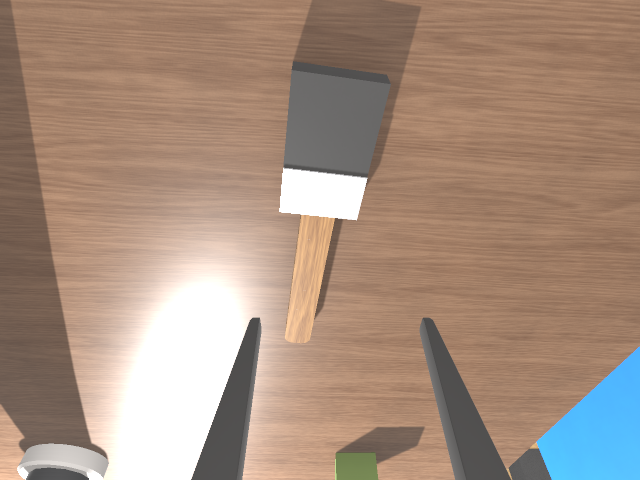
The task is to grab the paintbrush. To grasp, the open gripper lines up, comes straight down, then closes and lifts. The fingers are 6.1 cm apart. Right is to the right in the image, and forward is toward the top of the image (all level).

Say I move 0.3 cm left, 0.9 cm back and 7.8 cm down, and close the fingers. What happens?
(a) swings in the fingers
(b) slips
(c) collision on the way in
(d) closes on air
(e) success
e

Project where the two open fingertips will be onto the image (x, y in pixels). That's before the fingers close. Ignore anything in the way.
(272, 217) and (382, 218)
